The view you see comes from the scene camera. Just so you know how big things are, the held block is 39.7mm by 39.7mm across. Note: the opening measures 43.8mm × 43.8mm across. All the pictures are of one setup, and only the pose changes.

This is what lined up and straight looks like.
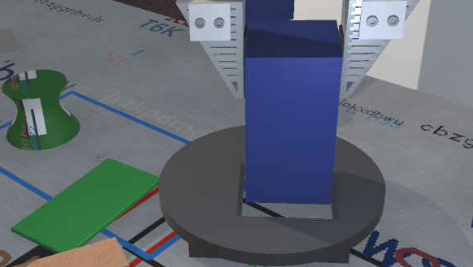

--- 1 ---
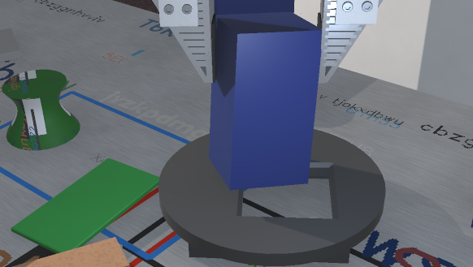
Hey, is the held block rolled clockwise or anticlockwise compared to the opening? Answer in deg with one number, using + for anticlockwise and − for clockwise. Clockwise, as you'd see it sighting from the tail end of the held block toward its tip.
19
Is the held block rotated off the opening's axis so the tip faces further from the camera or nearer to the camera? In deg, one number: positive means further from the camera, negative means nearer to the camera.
-10
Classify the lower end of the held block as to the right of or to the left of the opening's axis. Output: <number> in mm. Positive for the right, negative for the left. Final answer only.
-15.4
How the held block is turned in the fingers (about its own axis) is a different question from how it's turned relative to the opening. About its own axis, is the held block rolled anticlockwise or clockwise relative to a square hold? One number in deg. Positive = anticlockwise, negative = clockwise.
20
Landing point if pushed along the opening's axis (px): [256, 178]
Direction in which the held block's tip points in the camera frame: [0.00, 0.91, 0.42]
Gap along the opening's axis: 5.2 mm

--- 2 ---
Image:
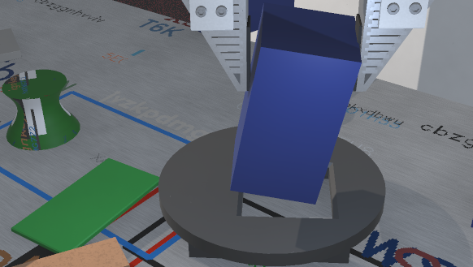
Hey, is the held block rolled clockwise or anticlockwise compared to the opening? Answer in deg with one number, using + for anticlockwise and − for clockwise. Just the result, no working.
0
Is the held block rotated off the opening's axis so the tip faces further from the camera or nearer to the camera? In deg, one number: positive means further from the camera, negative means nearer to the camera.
4
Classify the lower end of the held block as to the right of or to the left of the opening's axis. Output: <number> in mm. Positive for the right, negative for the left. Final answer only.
-6.8
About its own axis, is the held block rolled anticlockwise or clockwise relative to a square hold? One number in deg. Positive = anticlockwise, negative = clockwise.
0
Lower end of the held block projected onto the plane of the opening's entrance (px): [272, 196]
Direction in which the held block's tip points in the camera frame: [-0.10, 0.76, 0.65]
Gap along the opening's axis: 15.5 mm

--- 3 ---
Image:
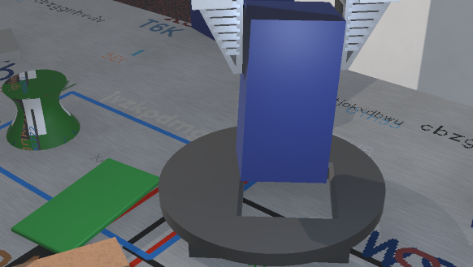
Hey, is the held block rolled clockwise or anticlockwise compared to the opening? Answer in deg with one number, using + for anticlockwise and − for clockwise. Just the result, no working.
6
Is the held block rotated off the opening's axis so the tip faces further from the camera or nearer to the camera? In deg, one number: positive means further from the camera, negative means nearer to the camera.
-10
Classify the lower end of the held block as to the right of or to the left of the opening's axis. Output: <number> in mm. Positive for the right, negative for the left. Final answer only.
-4.4
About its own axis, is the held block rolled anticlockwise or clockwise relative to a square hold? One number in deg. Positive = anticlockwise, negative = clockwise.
0
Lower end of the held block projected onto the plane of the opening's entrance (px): [277, 187]
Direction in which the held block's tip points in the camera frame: [-0.01, 0.90, 0.43]
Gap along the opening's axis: 14.0 mm

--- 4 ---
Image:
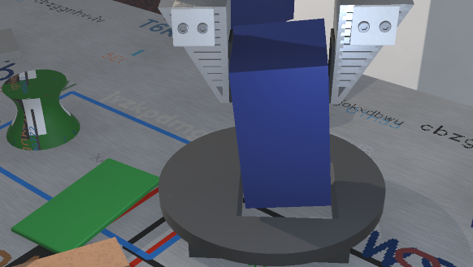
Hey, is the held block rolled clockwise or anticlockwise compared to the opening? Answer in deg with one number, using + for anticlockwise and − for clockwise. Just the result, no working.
0
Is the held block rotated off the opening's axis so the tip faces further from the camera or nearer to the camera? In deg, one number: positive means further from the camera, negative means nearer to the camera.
6
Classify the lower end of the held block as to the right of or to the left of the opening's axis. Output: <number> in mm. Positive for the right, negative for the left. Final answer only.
0.2
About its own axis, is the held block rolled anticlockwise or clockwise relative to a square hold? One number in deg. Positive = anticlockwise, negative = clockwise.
0
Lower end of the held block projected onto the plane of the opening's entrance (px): [287, 192]
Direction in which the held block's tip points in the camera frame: [0.17, 0.76, 0.63]
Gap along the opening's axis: 7.5 mm
